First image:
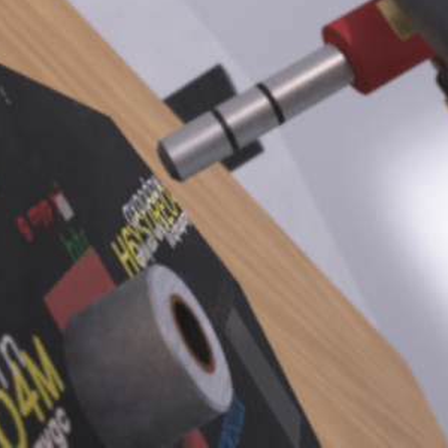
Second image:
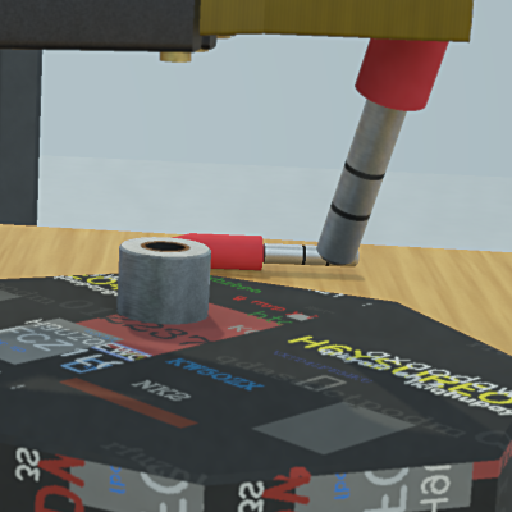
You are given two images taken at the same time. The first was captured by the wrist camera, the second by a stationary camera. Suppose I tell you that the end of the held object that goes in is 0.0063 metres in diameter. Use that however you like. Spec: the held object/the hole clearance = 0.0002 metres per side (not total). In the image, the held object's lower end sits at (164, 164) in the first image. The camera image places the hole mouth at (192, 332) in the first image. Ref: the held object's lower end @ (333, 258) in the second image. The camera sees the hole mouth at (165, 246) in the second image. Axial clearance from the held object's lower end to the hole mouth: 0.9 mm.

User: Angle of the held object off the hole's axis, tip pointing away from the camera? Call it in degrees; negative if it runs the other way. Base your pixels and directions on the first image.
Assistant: -20
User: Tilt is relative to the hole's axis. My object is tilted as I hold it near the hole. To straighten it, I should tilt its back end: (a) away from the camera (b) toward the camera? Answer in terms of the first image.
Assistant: b
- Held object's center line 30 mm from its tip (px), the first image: (345, 60)
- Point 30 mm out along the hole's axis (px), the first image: (435, 187)
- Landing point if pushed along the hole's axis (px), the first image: (159, 168)
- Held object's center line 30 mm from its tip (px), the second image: (390, 94)
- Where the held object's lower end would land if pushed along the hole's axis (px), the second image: (333, 263)
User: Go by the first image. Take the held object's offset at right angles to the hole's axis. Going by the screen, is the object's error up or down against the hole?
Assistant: The error is up on the screen.
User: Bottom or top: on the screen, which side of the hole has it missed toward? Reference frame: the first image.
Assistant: top
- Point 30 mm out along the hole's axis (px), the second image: (173, 70)
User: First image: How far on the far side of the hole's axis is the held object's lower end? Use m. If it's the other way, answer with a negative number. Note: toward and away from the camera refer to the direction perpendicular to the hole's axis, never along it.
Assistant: 0.0216
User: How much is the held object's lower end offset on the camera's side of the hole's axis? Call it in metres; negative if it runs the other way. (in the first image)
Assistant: -0.0216
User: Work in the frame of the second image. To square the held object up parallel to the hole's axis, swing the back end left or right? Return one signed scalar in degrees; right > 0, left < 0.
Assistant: -12
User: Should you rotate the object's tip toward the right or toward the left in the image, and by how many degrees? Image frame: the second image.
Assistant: Toward the right, 12°
